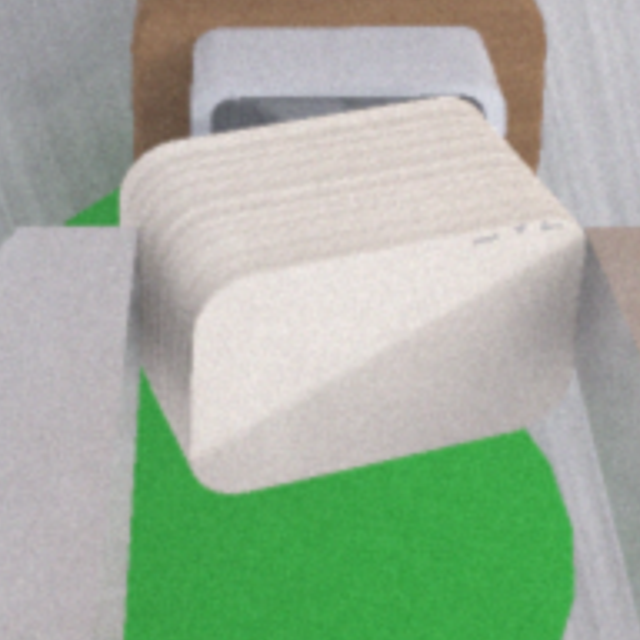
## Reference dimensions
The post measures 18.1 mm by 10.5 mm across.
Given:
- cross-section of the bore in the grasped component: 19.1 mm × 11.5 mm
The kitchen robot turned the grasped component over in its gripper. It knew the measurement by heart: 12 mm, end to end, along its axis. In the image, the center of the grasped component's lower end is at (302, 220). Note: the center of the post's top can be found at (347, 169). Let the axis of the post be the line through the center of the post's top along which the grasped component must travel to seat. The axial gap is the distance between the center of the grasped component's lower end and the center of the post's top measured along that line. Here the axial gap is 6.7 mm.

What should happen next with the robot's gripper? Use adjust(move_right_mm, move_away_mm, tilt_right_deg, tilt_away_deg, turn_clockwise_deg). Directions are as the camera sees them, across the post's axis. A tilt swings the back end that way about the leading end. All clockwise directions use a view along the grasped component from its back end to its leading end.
adjust(2.9, 0.3, -18, -12, -1)

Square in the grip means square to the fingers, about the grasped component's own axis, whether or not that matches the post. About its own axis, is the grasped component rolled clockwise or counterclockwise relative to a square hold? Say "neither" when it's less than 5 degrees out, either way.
neither

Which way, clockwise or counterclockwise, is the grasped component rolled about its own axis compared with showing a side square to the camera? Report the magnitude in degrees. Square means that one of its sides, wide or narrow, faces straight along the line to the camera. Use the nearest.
30 degrees clockwise

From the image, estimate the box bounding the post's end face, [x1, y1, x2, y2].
[190, 84, 506, 251]

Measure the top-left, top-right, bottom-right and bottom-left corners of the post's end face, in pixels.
(190, 87), (506, 84), (498, 248), (193, 251)

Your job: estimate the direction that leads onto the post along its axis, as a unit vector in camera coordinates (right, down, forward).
[0.00, -0.37, 0.93]

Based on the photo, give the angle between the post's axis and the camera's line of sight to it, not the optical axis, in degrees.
25

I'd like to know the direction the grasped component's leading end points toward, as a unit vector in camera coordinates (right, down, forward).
[-0.33, -0.49, 0.81]

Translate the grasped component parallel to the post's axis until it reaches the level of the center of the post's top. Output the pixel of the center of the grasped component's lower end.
(297, 169)

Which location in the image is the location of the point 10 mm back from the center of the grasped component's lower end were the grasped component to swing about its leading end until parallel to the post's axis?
(309, 308)

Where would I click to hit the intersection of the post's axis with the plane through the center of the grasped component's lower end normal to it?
(354, 220)

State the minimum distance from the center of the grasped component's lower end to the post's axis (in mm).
2.9
